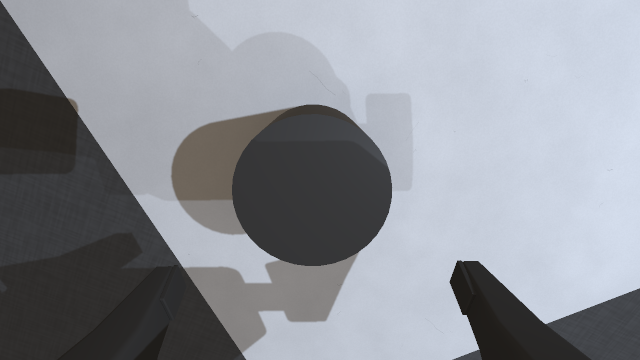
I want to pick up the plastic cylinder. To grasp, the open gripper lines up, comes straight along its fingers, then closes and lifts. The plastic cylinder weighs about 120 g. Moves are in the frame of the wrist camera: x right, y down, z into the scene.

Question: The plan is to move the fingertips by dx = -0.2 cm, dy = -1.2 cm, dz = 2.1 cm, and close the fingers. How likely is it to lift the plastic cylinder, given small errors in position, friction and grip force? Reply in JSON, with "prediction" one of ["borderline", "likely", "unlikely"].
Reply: {"prediction": "unlikely"}

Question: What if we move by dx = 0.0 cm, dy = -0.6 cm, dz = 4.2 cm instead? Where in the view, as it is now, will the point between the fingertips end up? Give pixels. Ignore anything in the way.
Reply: [318, 238]

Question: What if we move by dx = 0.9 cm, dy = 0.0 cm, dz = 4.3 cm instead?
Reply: [336, 249]
